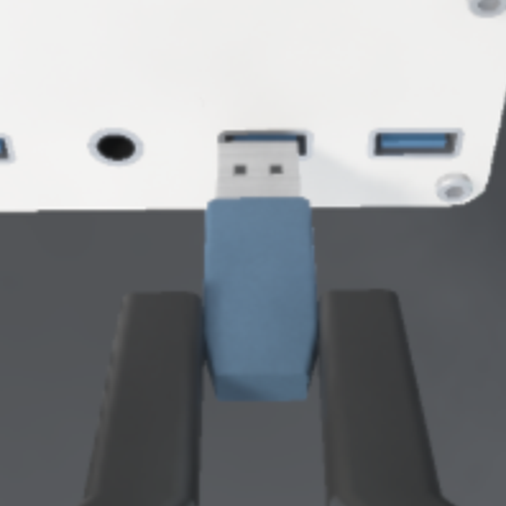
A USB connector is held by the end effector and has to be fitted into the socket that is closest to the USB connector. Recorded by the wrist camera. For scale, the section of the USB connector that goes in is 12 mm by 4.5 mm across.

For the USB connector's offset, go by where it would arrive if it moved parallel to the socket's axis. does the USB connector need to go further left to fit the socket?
no
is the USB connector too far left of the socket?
yes
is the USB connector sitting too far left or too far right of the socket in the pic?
too far left
